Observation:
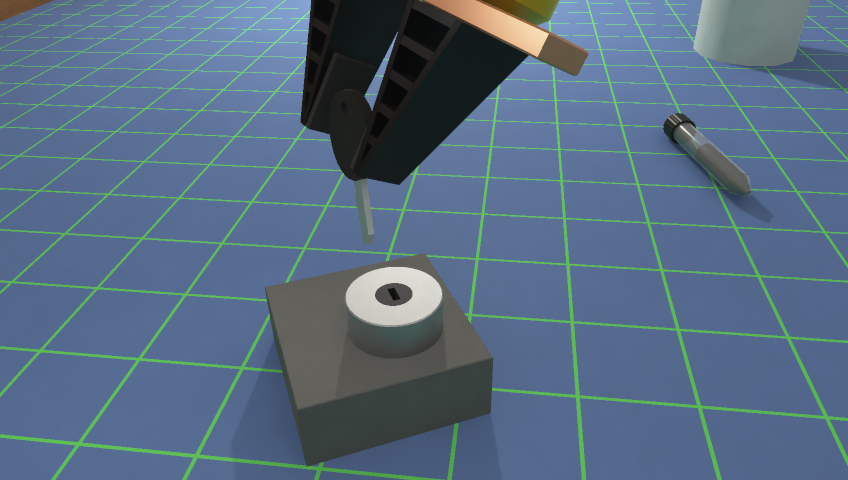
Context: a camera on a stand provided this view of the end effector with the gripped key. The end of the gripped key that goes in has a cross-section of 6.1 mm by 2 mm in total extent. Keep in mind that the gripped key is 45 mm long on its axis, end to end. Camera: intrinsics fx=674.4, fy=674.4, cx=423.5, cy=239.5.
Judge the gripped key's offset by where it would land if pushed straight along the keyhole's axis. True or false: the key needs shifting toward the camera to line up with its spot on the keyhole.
False
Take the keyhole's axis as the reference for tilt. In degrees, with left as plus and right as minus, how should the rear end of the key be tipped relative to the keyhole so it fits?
-4°
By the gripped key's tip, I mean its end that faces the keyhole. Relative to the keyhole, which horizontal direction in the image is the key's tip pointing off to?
Right
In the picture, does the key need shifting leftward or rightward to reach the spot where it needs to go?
It needs shifting rightward.
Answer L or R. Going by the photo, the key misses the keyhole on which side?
L
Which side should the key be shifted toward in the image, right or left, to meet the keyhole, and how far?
Right, 7 mm
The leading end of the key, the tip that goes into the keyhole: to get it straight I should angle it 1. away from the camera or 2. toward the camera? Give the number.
1
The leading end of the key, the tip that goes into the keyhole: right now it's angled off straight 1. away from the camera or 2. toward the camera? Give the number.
2
